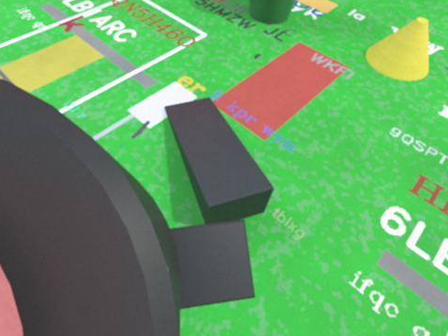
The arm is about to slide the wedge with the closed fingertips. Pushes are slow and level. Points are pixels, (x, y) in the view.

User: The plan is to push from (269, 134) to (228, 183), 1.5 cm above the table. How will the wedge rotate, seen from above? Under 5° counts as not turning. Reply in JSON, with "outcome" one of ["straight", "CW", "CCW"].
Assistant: {"outcome": "CW"}
